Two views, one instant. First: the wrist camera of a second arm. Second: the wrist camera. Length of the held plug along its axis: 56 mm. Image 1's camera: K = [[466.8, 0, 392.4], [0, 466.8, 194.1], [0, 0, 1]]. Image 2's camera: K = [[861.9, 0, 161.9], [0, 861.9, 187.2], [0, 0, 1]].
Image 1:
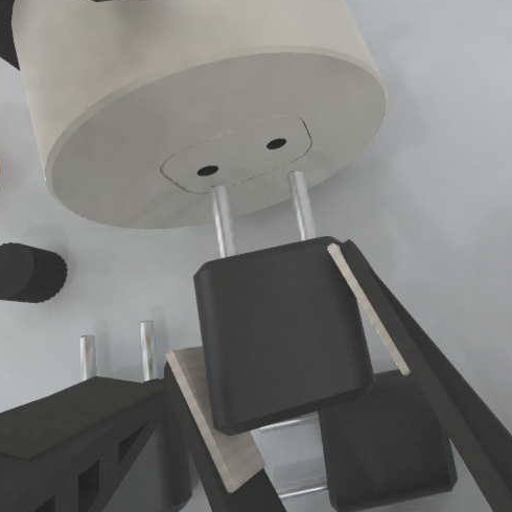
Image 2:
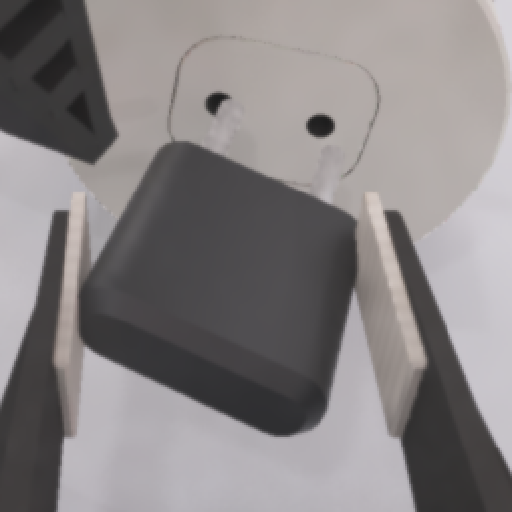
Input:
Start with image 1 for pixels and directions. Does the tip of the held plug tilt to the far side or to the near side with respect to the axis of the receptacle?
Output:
near side
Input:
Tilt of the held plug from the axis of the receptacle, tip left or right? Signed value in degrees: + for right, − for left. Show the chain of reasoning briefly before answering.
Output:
Tip at (257, 179)
50 mm back along its center line: (295, 387)
If it were straight, that would be at (328, 375)
The difference has a component of 36.1 px left
At about 4.71 px/mm, that's 36.1 / 4.71 = 7.7 mm
Its back end leans asin(7.7 / 50) = 9° that way, so its tip points right
=> 9
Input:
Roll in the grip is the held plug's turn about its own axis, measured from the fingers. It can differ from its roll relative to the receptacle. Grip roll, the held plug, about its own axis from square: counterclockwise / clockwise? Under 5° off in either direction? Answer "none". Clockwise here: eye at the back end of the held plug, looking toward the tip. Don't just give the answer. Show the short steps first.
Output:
Across its tip, its midline runs from (209, 188) to (303, 171)
Square in the fingers, that would run from (214, 192) to (300, 167)
So it's rolled about 17° clockwise
=> clockwise
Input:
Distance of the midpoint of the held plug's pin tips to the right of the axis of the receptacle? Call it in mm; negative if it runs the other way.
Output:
1.4
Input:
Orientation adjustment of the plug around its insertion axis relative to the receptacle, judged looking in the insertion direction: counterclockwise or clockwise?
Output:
counterclockwise
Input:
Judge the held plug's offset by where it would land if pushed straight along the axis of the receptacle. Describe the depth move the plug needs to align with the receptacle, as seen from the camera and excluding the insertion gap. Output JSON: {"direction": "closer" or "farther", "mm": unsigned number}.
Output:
{"direction": "farther", "mm": 4.0}
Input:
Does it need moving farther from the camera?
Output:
Yes.
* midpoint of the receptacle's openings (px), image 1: (242, 157)
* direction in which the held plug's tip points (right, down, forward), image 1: [-0.25, -0.93, 0.27]
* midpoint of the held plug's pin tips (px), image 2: (283, 130)
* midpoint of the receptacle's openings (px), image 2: (270, 115)
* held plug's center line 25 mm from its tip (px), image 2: (248, 222)
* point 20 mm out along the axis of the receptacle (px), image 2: (262, 183)
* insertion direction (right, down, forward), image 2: [0.16, -0.64, 0.75]
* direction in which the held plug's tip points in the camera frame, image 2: [0.31, -0.61, 0.73]
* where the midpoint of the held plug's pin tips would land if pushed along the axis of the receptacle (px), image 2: (285, 101)
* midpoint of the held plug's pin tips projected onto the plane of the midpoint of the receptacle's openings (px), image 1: (245, 148)
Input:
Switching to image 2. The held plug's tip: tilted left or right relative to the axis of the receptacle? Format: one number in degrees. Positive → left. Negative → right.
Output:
-9
